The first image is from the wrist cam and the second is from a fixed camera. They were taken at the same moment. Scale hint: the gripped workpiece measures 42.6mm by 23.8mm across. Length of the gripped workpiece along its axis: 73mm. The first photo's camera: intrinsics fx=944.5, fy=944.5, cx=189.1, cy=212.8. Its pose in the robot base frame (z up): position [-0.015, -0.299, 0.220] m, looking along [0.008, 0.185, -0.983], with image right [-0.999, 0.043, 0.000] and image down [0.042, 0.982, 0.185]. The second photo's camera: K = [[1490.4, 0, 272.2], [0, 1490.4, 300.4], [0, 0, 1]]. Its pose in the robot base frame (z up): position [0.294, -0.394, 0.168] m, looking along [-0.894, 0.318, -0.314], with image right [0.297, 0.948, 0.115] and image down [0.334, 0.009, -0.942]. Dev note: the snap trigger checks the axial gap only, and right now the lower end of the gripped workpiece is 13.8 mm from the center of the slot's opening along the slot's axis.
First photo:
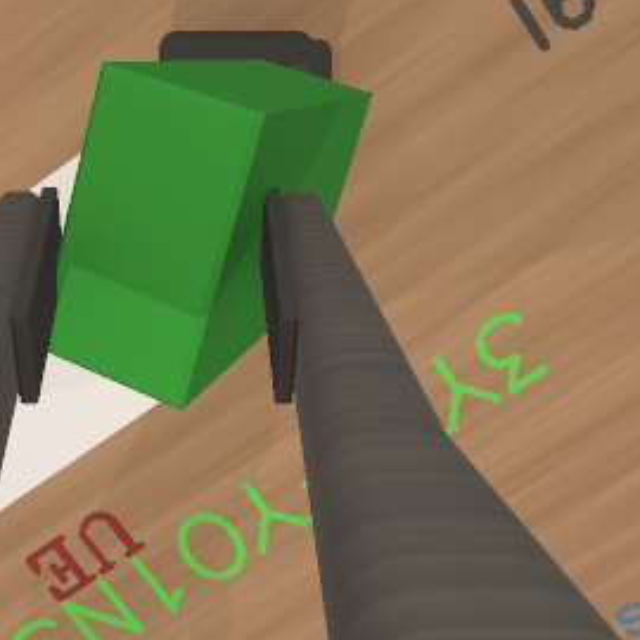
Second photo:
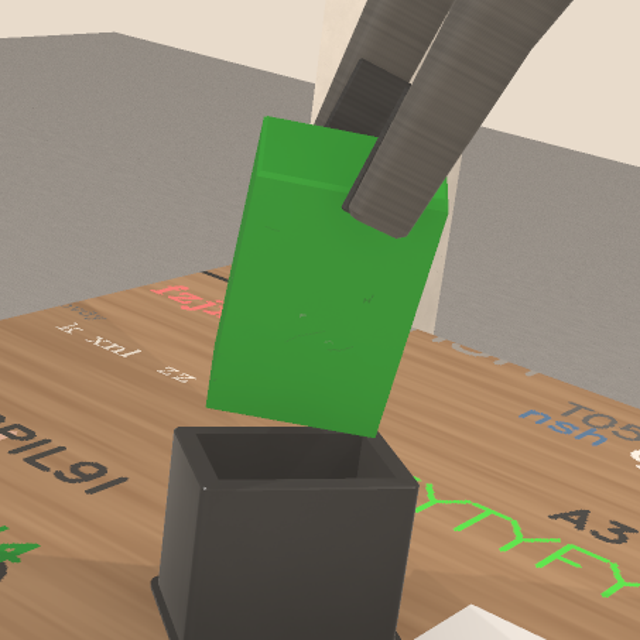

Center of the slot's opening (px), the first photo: (245, 167)
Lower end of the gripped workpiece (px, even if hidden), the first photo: (287, 176)
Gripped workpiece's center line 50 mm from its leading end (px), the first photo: (199, 214)
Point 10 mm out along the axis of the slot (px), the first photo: (248, 174)
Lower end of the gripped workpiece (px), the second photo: (292, 392)
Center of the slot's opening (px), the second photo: (294, 455)
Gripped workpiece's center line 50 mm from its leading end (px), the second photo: (333, 238)
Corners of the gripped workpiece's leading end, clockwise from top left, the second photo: (217, 349), (371, 378), (370, 437), (209, 408)
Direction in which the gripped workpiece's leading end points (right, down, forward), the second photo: [-0.18, 0.75, 0.63]
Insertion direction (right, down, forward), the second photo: [-0.11, 0.94, 0.31]
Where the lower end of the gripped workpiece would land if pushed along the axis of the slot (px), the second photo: (286, 442)
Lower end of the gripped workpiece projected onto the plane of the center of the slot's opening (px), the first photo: (280, 167)
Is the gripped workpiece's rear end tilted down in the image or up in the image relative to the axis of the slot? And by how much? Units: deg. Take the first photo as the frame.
Up, 1°
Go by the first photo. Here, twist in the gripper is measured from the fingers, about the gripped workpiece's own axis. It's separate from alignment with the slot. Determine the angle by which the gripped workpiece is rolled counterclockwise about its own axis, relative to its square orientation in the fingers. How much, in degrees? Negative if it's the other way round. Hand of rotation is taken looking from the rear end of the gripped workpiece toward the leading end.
-16
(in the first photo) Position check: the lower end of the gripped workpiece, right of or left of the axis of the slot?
Right
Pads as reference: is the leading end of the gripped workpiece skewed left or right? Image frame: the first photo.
Right
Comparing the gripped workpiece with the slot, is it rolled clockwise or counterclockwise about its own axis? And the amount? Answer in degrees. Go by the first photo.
Clockwise, 15°
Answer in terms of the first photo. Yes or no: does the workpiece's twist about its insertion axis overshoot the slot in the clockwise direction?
Yes
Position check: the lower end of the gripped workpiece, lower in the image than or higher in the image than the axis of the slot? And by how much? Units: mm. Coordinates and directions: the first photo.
Higher, 0.1 mm
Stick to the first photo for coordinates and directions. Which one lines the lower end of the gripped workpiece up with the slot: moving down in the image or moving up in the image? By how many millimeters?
Down, 0.1 mm
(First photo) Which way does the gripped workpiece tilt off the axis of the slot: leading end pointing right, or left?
Right
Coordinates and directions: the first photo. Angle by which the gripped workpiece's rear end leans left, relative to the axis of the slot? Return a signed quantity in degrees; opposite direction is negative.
22
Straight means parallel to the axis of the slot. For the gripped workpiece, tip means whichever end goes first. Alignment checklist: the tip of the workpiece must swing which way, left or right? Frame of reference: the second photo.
right
